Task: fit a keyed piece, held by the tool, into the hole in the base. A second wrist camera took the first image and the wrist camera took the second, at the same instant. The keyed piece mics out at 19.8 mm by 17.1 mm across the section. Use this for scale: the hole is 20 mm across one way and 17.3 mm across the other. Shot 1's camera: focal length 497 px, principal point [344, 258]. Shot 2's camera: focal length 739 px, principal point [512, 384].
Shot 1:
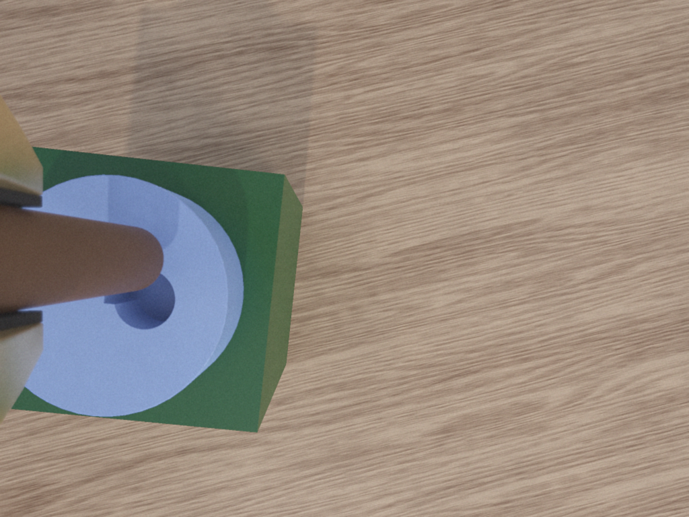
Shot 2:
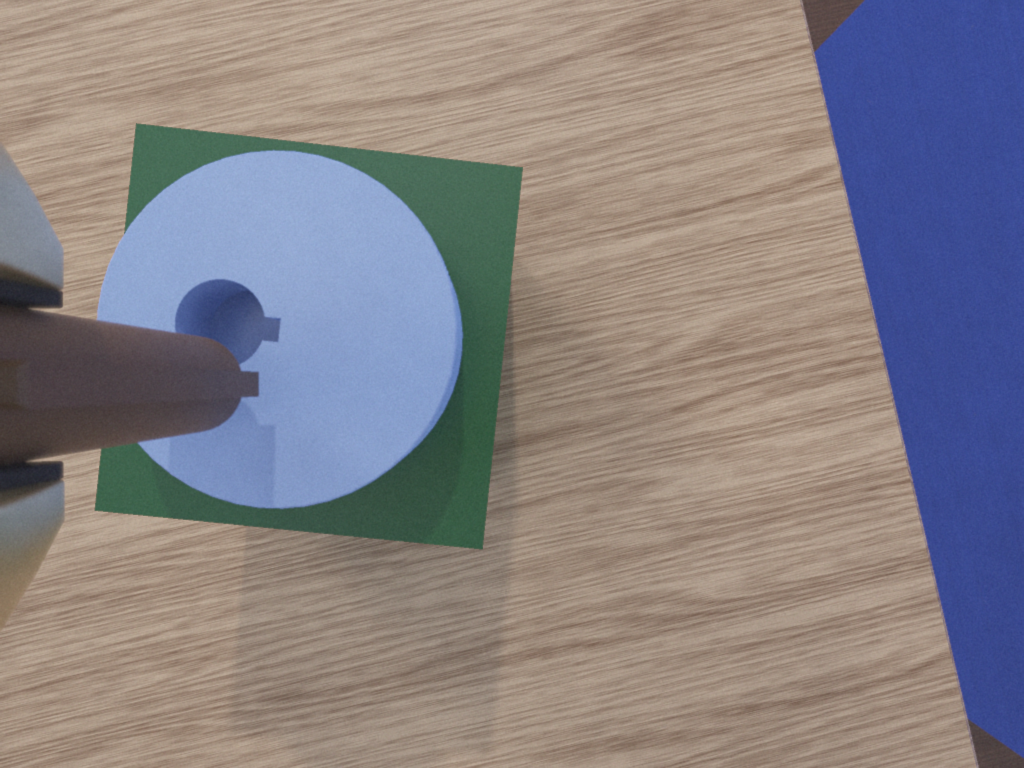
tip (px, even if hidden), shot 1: [132, 258]
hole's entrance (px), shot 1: [144, 299]
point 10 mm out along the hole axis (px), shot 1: [130, 302]
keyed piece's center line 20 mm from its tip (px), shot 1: [96, 258]
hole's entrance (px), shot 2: [220, 323]
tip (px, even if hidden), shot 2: [196, 384]
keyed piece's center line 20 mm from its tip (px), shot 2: [143, 384]
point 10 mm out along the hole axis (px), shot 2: [199, 319]
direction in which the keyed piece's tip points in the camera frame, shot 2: [-0.03, 0.00, 1.00]
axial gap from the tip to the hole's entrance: 10.1 mm
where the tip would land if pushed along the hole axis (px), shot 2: [217, 384]
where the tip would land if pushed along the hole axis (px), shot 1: [146, 258]
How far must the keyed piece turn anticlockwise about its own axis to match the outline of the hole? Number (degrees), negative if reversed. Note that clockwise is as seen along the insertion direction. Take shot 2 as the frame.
-6
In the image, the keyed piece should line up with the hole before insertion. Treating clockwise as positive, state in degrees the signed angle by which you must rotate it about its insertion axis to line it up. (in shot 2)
+6°
